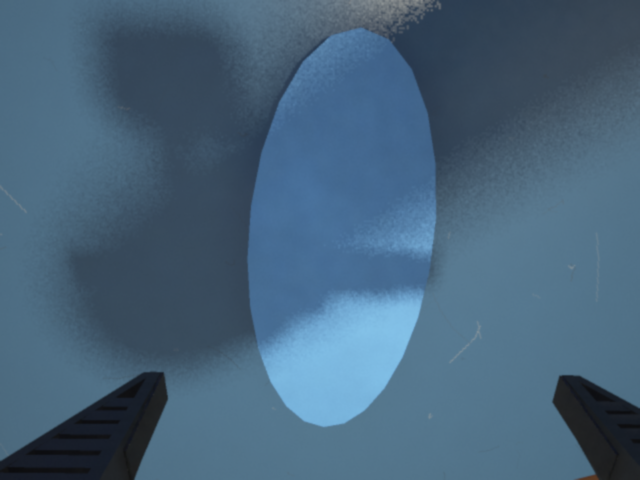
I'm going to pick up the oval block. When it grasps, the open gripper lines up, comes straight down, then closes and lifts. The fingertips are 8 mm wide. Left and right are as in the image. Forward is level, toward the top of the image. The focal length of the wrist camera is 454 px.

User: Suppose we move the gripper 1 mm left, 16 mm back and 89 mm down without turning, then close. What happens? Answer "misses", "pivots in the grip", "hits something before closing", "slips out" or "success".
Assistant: misses
